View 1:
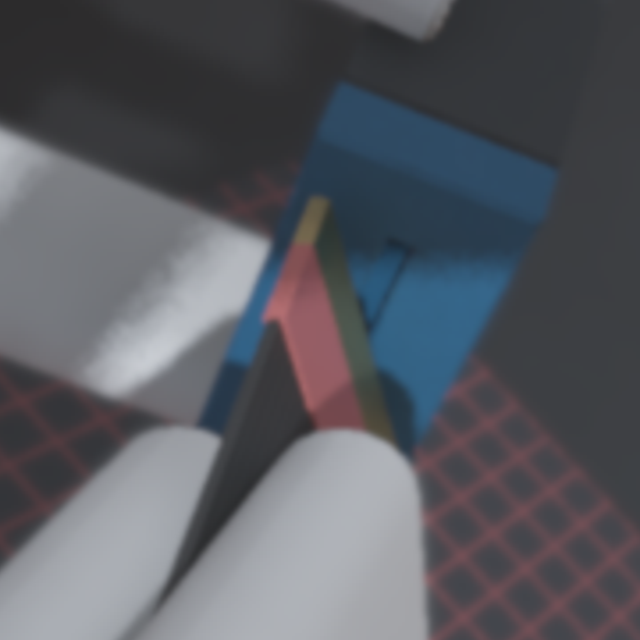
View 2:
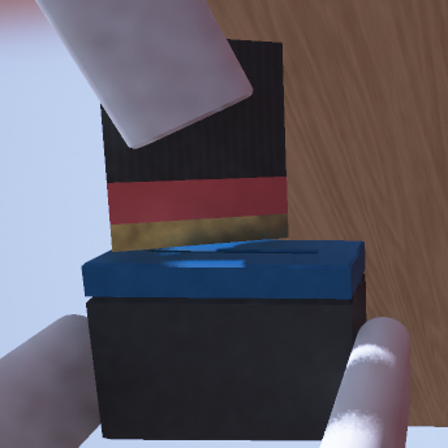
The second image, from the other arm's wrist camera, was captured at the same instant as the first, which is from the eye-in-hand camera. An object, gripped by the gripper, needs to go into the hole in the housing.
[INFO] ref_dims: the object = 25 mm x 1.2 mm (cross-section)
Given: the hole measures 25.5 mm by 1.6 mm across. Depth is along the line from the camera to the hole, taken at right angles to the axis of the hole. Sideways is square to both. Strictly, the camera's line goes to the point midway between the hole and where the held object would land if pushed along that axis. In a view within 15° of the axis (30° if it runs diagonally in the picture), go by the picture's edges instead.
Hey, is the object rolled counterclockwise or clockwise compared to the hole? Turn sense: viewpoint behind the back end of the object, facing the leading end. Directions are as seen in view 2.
counterclockwise
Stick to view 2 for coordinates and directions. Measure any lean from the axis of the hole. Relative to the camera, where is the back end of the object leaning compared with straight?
Away from the camera
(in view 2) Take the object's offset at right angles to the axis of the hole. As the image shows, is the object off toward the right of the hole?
No
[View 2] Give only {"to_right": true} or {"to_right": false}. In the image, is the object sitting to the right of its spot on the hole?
{"to_right": false}
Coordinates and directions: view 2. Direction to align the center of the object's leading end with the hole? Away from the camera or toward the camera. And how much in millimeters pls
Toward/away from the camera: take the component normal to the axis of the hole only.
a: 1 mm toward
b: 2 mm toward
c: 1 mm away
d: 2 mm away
b
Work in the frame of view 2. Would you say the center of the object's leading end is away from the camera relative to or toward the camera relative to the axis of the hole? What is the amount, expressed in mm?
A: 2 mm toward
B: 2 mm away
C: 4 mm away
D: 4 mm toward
B
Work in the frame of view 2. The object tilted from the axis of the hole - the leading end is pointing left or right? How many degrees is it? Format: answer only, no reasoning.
1.2 deg left
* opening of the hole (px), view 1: [342, 364]
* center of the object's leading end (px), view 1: [358, 337]
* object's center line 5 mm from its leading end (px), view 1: [339, 396]
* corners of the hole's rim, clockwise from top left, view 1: [387, 240], [411, 249], [302, 472], [280, 465]
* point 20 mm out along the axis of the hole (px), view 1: [242, 616]
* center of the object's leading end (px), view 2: [205, 243]
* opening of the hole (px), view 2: [233, 250]
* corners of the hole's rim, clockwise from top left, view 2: [148, 251], [153, 248], [317, 250], [315, 253]
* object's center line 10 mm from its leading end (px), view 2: [201, 179]
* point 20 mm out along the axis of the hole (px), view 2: [224, 120]
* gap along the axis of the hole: 1 mm
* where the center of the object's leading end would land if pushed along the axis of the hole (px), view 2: [205, 250]
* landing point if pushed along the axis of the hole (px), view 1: [363, 326]
